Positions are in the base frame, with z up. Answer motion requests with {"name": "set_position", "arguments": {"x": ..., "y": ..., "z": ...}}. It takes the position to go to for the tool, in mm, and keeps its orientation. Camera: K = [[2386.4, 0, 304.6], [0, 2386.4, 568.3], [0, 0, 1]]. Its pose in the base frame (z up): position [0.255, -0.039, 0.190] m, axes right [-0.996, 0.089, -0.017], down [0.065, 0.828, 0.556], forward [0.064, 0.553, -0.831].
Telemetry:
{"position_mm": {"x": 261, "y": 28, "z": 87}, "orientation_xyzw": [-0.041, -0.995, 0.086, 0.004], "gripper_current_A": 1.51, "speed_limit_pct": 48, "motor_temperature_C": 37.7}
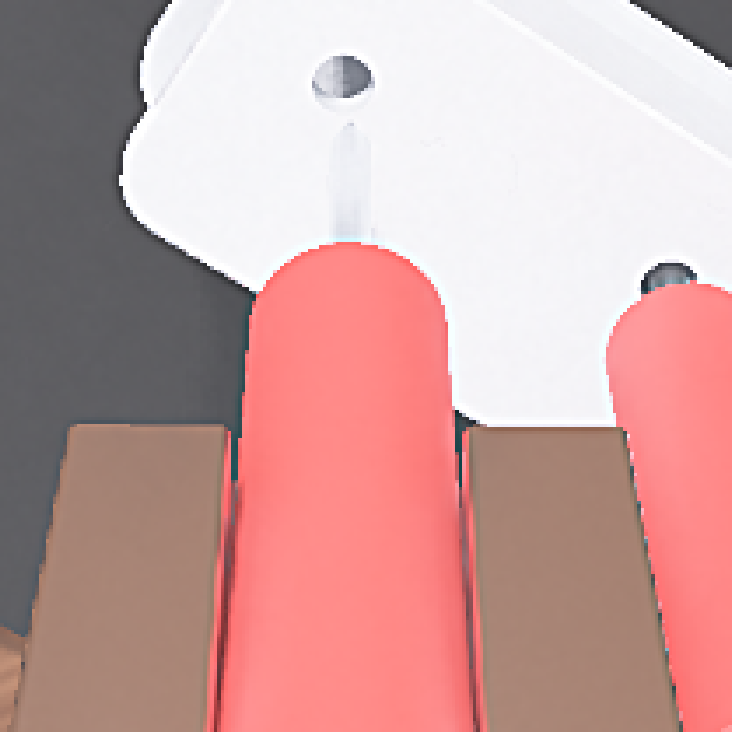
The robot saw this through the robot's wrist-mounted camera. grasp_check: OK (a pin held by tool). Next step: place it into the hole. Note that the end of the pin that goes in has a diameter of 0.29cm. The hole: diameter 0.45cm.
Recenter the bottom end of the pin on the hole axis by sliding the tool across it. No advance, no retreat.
{"name": "set_position", "arguments": {"x": 262, "y": 28, "z": 87}}
